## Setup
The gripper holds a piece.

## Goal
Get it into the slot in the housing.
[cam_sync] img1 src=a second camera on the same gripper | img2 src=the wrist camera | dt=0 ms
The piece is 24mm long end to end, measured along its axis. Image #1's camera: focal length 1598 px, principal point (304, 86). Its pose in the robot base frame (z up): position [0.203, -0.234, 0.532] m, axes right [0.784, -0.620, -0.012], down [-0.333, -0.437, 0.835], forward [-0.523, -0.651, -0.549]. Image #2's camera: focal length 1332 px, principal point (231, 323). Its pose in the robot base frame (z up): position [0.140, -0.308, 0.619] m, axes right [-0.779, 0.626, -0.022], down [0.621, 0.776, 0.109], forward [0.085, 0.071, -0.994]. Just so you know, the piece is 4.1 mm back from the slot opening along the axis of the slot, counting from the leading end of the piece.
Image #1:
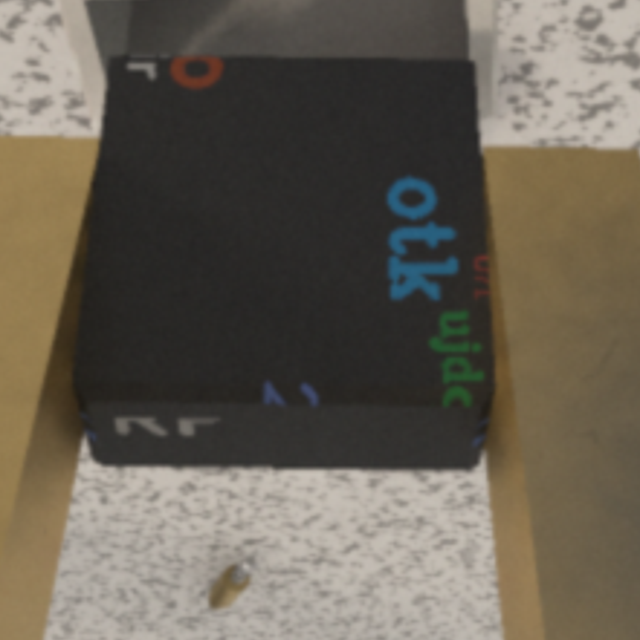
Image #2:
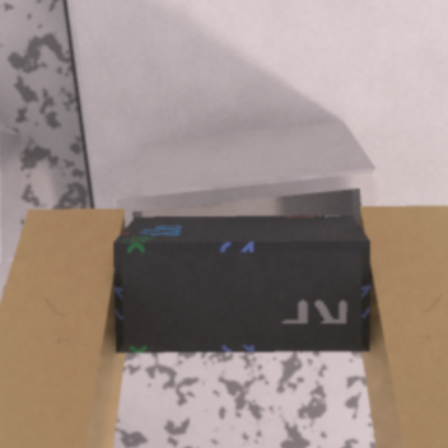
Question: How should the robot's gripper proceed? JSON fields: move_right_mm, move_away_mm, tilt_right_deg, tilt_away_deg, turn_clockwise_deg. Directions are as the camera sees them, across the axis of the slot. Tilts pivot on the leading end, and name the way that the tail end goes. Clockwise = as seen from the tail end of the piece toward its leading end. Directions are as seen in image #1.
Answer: {"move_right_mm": -0.8, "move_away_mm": 0.1, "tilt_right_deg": -1, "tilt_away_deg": -4, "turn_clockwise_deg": -5}
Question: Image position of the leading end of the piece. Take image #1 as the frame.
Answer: (292, 97)
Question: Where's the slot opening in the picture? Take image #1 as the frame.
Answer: (282, 52)
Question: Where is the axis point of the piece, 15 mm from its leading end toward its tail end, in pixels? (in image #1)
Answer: (287, 295)
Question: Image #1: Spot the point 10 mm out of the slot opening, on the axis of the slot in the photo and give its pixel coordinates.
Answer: (277, 167)
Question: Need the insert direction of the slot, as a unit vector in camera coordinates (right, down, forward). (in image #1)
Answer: [0.03, -0.74, 0.67]
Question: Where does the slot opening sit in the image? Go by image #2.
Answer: (251, 253)
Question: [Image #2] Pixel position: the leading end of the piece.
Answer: (244, 262)
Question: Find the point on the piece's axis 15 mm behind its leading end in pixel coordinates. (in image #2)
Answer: (242, 283)
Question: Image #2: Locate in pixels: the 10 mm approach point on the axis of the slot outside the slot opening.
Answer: (252, 273)
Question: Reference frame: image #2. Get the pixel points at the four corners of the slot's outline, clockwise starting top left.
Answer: (132, 211), (359, 188), (368, 295), (145, 317)
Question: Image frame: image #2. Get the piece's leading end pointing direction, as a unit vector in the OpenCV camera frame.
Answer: [0.02, -0.18, 0.98]
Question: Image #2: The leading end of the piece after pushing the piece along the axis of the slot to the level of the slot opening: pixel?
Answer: (244, 254)
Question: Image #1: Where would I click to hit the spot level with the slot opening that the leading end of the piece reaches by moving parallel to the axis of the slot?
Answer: (294, 52)
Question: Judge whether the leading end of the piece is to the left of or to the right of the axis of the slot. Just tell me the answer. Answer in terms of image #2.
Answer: Left
